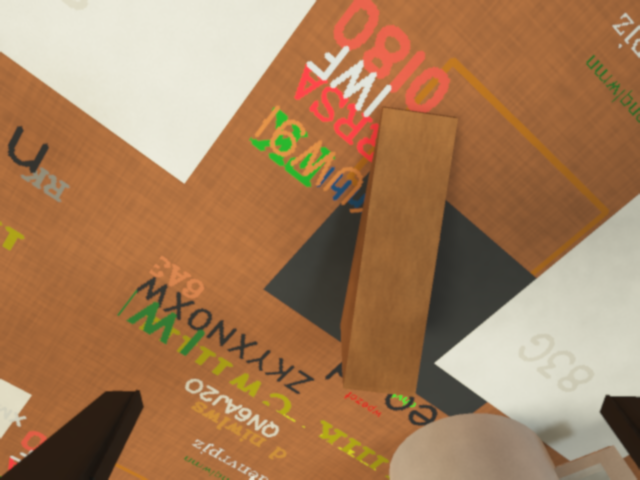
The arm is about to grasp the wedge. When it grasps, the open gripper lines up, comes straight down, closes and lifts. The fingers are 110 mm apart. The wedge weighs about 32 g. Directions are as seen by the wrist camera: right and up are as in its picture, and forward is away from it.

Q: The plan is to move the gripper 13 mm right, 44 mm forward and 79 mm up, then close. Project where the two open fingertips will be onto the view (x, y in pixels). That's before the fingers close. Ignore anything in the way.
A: (231, 119) and (557, 118)

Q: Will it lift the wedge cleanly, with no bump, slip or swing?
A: No.

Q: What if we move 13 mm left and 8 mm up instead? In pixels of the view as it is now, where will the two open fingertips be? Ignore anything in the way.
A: (89, 366) and (547, 371)

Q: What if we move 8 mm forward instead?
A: (154, 386) and (582, 391)
